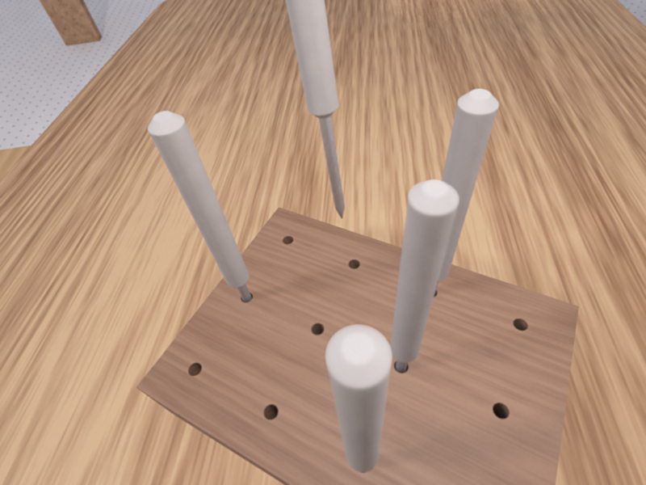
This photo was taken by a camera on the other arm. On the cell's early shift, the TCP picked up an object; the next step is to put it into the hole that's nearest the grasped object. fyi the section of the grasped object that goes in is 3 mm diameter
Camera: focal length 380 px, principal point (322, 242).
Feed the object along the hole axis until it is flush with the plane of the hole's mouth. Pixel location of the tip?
(345, 265)
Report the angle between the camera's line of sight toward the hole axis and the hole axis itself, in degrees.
36°
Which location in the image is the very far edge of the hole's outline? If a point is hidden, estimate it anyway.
(353, 259)
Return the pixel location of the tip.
(341, 218)
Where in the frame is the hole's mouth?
(354, 264)
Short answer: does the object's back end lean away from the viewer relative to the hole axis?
yes
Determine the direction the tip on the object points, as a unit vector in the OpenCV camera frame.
[0.16, 0.68, 0.71]
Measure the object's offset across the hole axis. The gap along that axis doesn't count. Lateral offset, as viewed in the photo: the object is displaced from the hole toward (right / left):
Left
